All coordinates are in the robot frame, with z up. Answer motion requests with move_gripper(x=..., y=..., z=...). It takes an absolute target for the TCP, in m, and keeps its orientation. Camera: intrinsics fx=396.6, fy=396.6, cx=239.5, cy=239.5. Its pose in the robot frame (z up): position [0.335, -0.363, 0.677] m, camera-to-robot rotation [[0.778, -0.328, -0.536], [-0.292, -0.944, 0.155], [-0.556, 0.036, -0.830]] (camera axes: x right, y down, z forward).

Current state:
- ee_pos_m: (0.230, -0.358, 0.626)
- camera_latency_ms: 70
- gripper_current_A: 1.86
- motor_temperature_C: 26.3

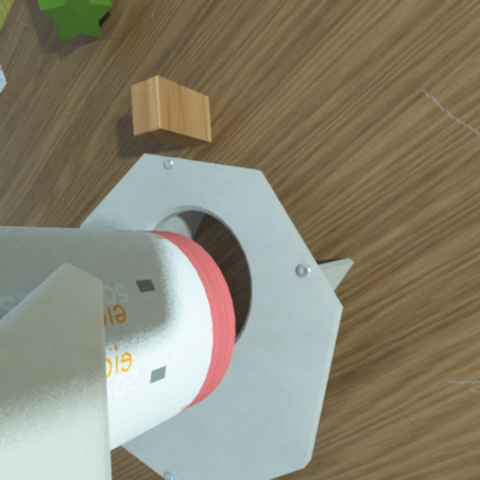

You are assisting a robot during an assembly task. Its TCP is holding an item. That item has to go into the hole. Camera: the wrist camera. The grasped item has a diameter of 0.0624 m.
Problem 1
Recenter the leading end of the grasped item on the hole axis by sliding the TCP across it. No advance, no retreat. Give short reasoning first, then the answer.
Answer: Now at (0.230, -0.358, 0.626)
Move by (-0.015, 0.013, 0.000)
x: 0.230 - 0.015 = 0.215
y: -0.358 + 0.013 = -0.345
z: 0.626 + 0.000 = 0.626
Answer: move_gripper(x=0.215, y=-0.345, z=0.626)
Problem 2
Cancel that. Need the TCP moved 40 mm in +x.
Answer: move_gripper(x=0.270, y=-0.358, z=0.626)
